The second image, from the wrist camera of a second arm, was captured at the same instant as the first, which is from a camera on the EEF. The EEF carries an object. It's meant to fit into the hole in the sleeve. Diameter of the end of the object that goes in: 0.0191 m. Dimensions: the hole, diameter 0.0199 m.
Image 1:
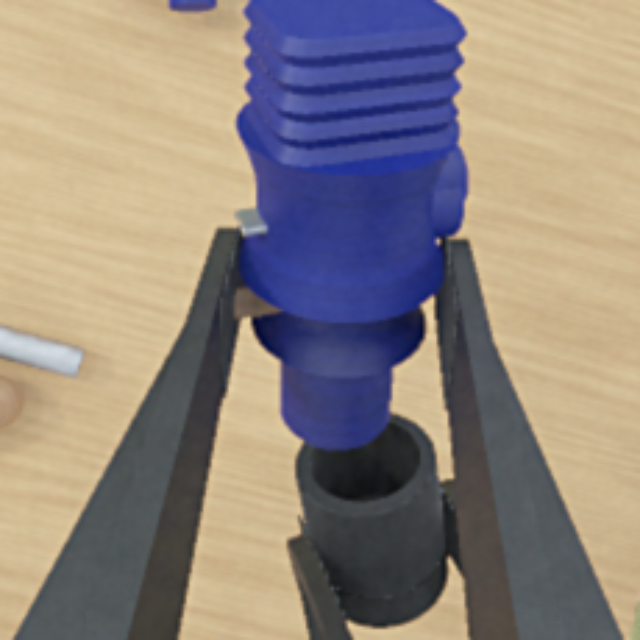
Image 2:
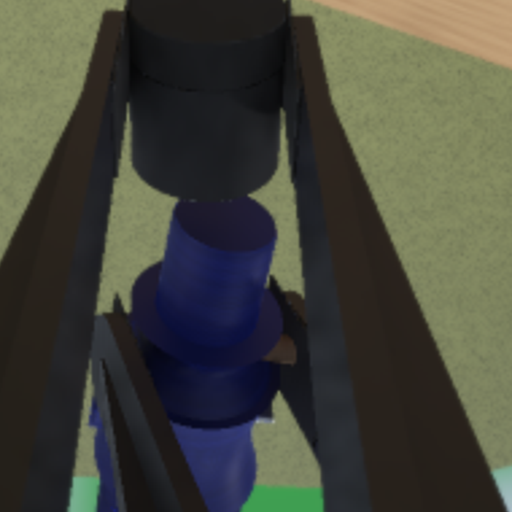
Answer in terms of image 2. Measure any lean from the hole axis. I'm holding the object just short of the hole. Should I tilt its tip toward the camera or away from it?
Toward the camera.

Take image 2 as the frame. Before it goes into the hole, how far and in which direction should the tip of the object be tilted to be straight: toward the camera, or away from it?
4° toward the camera

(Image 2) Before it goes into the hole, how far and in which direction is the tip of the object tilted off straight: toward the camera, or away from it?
4° away from the camera

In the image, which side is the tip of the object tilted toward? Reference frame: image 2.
Right

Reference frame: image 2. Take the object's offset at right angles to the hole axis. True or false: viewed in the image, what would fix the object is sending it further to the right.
False
